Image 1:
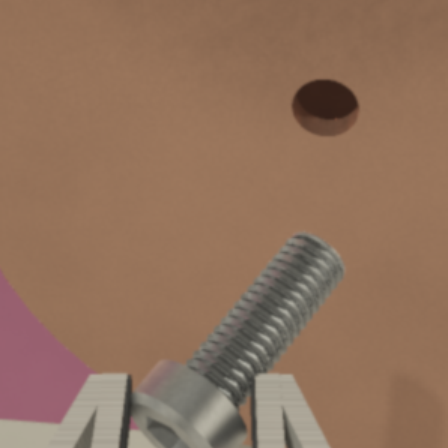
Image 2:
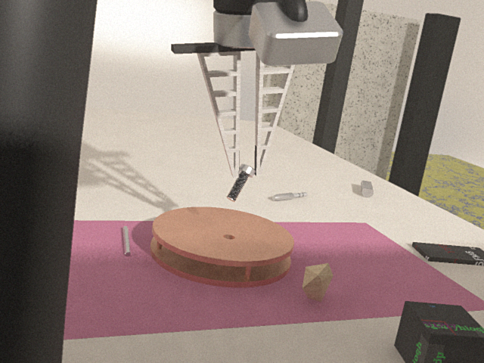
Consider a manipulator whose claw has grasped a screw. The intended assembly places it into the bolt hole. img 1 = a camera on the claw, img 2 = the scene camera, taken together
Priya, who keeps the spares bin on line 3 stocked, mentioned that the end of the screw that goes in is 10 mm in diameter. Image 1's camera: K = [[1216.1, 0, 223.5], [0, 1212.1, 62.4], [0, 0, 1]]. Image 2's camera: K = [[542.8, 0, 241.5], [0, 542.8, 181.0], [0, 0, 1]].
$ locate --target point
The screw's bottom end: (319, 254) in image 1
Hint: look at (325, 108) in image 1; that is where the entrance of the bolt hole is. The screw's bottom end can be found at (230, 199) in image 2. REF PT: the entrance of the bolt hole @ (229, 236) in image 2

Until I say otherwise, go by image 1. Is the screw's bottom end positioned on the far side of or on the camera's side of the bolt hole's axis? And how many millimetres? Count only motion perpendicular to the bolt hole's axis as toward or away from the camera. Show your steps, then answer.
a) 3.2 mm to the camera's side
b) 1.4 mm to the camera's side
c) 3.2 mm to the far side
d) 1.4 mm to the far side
Image 1: tip at (319, 254), bolt hole at (325, 108)
Image 2: tip at (230, 199), bolt hole at (229, 236)
Let g be the gap along the axis, d the offset away from image 1's camera, and s the offset to the right in image 1
s ≈ 2.9 mm
In image 1 it looks 21.4 mm out along the axis: 0.52 g + 0.85 d - 0.01 s = 21.4
In image 2 it looks 34.3 mm out along the axis: 0.93 g + 0.35 d - 0.08 s = 34.3
Solving: g = 35.9 mm, d = 3.2 mm
Answer: c
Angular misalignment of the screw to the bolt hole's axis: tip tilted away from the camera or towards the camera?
Towards
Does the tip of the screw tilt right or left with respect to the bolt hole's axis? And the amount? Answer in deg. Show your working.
Tip at (319, 254)
30 mm back along its center line: (194, 408)
If it were straight, that would be at (295, 401)
The difference has a component of 100.1 px left
At about 7.7 px/mm, that's 100.1 / 7.7 = 13.0 mm
Its back end leans asin(13.0 / 30) = 26° that way, so its tip points right
Answer: Right, 26°
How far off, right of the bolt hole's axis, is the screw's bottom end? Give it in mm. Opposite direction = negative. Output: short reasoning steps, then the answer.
Tip at (319, 254), bolt hole at (325, 108)
Gap along the axis ≈ 35.9 mm
Pushed straight in, it lands at (339, 125)
Its miss has a component of 17.2 px right
Scale that way ≈ 5.84 px/mm
Offset = 17.2 / 5.84 = 2.9 mm
Answer: 2.9
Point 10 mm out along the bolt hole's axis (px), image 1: (319, 139)
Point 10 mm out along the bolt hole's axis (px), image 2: (230, 227)
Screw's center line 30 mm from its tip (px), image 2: (246, 172)
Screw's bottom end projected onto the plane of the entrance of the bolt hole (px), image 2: (225, 235)
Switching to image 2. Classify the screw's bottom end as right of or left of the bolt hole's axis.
Left
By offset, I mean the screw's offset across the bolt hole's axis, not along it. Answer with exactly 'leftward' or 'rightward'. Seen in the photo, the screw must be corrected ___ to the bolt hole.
rightward
